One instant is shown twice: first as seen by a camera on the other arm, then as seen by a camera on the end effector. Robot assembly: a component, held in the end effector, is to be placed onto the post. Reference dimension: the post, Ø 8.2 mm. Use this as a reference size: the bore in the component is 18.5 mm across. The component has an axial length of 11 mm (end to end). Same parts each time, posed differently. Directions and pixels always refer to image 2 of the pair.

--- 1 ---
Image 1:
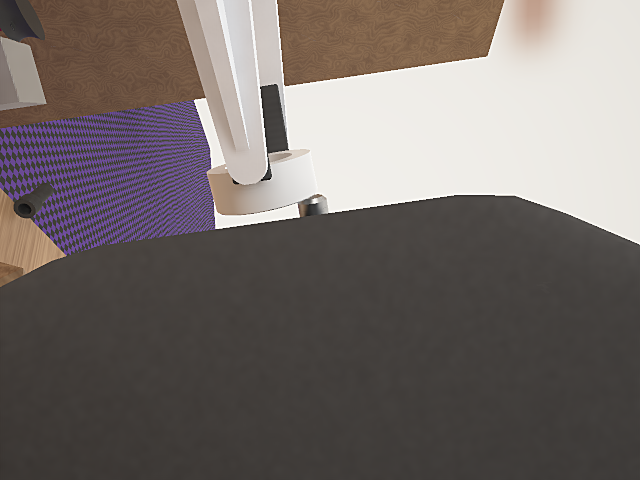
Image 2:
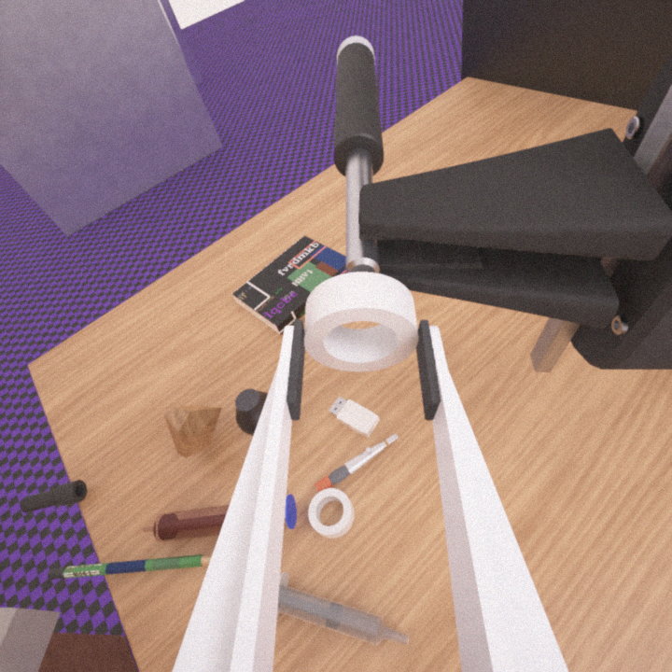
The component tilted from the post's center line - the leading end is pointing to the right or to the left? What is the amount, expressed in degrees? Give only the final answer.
Left, 1°

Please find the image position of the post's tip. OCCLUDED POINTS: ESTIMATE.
(362, 273)

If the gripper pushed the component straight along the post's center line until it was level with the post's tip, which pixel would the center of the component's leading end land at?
(359, 306)

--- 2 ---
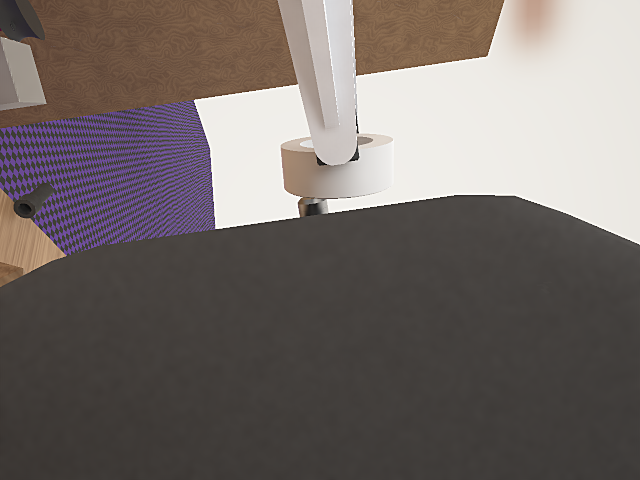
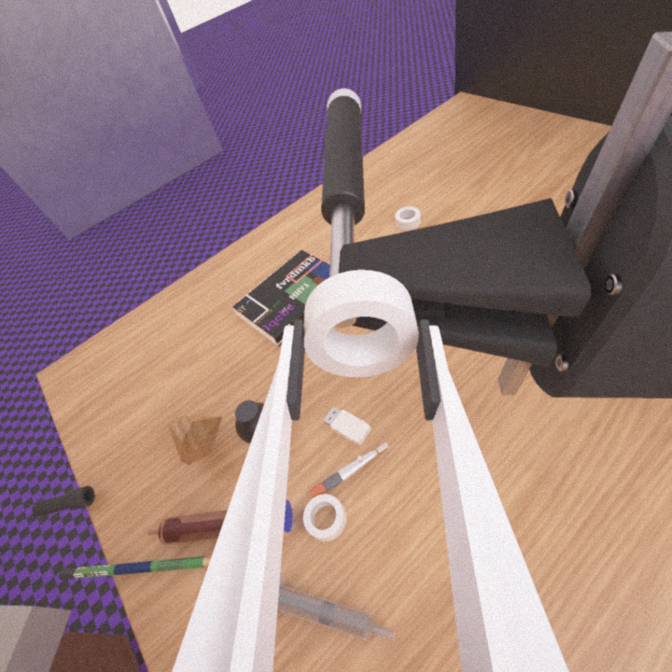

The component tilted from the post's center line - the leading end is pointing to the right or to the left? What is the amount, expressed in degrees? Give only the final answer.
Left, 3°

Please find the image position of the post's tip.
(341, 321)

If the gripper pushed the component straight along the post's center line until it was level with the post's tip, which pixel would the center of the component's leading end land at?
(358, 302)

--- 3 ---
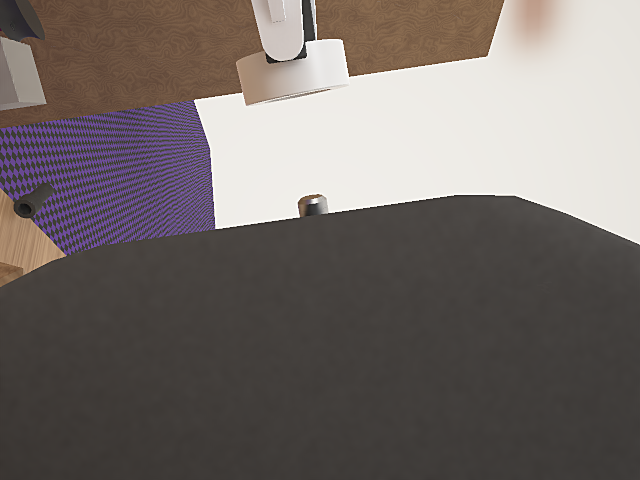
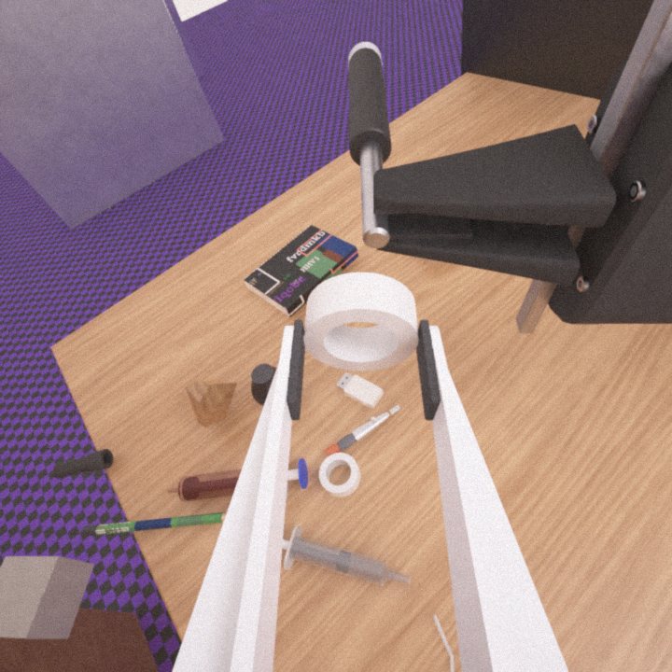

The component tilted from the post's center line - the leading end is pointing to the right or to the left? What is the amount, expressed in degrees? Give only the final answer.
Right, 1°

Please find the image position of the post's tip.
(376, 240)

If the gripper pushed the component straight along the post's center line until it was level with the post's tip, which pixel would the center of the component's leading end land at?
(359, 240)

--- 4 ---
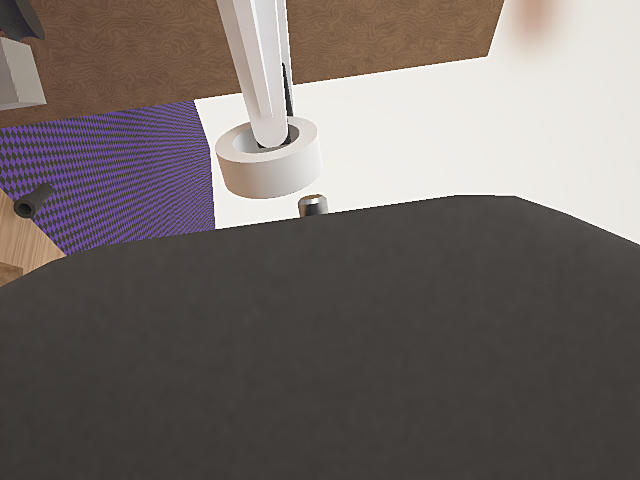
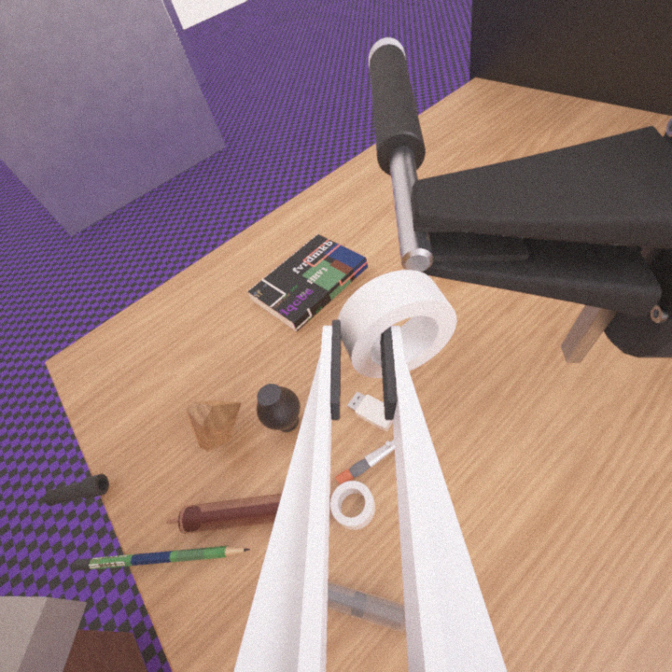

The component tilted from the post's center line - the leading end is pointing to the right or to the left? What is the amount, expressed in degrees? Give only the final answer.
Left, 20°

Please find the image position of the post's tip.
(417, 263)

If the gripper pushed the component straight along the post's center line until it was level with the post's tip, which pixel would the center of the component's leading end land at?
(385, 292)
